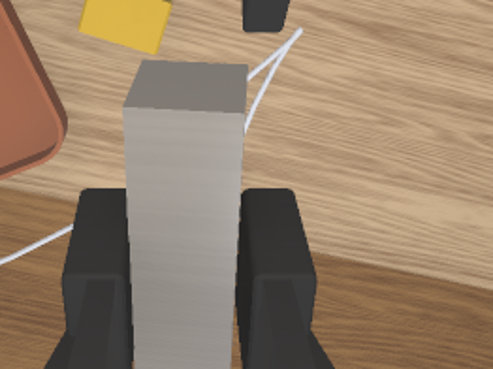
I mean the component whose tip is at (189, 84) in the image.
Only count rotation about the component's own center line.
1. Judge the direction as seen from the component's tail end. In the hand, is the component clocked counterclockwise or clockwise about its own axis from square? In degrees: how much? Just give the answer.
7° counterclockwise

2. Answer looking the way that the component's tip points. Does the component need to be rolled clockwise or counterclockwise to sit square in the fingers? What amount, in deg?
7° clockwise

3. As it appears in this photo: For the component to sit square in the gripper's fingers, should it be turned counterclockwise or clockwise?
Counterclockwise
